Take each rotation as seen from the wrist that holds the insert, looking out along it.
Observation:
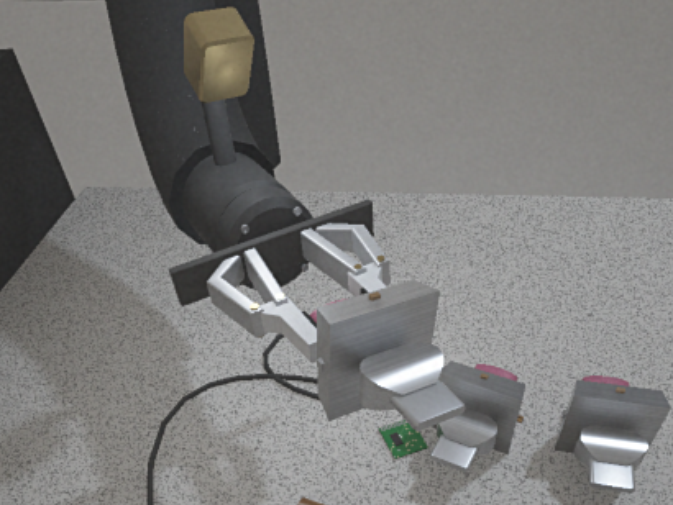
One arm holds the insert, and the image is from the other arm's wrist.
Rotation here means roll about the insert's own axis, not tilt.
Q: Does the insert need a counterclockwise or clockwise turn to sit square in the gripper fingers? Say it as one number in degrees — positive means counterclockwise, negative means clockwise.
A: -6
